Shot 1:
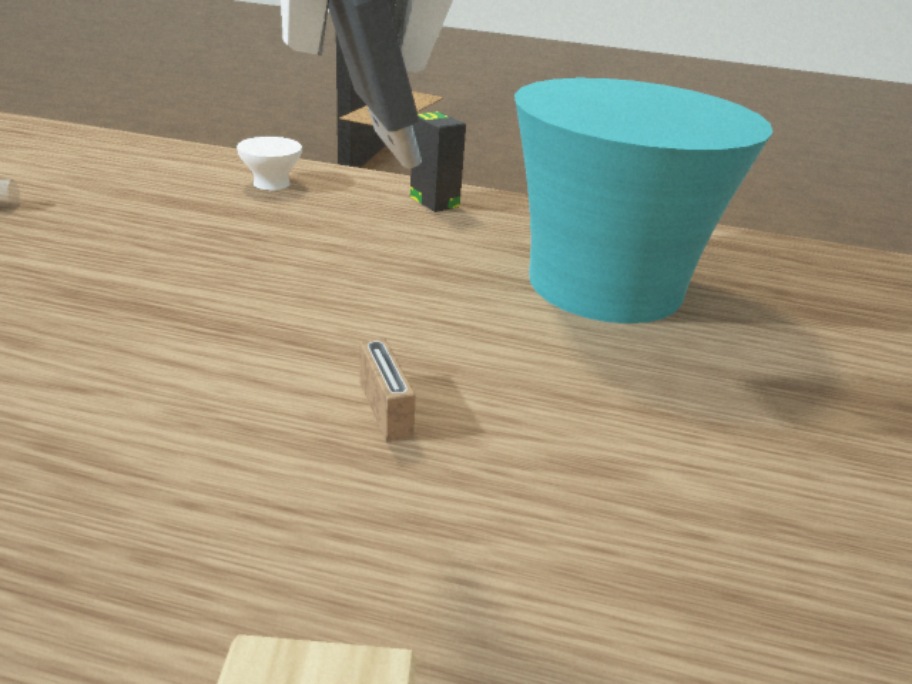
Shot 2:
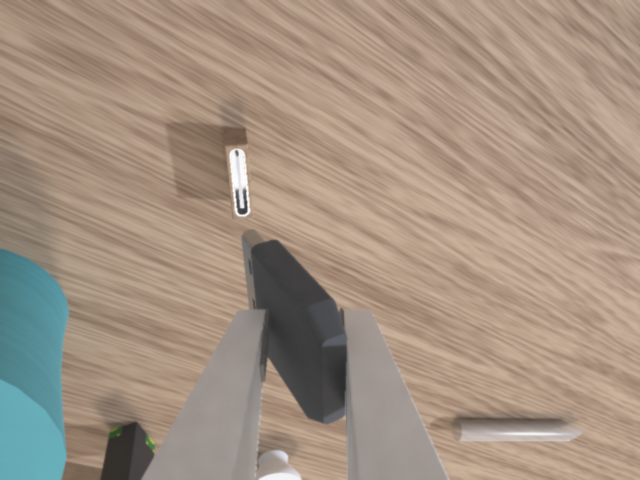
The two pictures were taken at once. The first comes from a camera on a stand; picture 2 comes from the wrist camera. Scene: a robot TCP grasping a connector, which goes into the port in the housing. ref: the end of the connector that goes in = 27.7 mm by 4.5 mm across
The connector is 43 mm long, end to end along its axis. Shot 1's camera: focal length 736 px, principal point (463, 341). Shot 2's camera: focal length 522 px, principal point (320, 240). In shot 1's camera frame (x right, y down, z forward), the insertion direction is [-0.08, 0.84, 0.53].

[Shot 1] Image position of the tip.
(397, 145)
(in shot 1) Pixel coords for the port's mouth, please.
(386, 366)
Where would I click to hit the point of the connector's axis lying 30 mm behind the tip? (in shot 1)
(359, 19)
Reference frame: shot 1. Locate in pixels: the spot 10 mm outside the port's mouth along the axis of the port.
(387, 338)
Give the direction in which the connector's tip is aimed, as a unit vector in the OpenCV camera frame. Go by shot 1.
[0.21, 0.73, 0.65]
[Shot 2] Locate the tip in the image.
(253, 275)
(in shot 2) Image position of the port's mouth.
(240, 183)
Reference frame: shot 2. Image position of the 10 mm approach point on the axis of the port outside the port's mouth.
(241, 196)
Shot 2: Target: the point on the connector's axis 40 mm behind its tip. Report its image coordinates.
(327, 371)
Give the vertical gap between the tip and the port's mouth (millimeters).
71 mm
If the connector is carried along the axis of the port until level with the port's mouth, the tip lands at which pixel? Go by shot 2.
(241, 161)
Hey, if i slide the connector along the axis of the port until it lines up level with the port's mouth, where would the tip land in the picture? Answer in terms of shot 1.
(390, 383)
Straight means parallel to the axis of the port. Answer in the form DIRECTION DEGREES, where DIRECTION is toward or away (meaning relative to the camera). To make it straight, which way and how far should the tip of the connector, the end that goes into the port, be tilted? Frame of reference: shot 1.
toward 9
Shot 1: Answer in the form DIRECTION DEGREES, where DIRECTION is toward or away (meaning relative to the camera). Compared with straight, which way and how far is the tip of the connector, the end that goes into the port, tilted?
away 9
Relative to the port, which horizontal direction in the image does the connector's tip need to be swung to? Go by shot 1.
Left
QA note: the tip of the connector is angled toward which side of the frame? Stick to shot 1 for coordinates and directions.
Right
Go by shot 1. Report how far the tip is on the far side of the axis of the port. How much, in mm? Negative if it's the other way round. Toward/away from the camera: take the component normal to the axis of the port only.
-9
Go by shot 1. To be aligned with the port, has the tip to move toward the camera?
No
